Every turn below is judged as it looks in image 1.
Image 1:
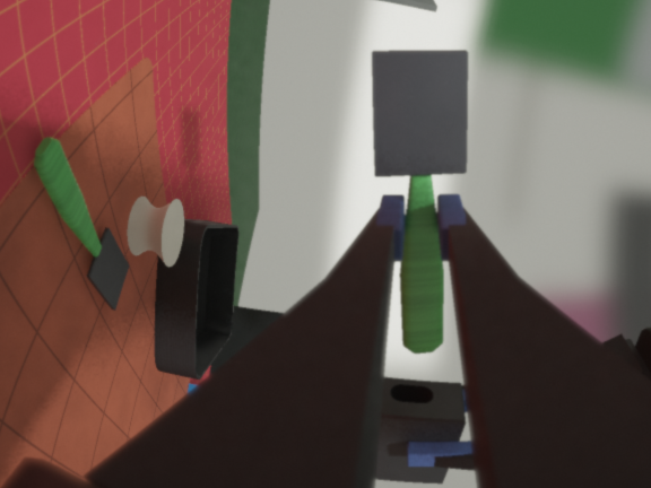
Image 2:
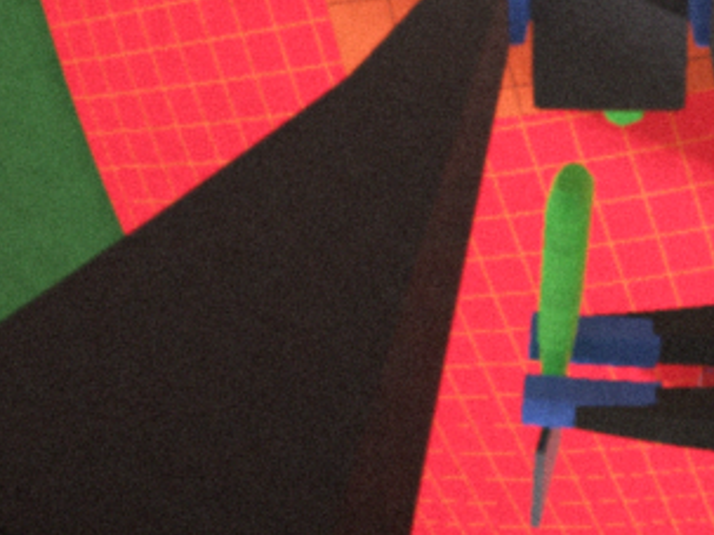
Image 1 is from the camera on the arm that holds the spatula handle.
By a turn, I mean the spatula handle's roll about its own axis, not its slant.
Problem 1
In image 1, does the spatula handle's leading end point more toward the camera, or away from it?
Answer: away
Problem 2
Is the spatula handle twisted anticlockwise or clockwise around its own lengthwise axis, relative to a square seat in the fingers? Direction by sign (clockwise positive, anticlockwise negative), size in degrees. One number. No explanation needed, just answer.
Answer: -8
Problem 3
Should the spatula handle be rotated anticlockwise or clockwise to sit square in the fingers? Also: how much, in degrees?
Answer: clockwise, 8°
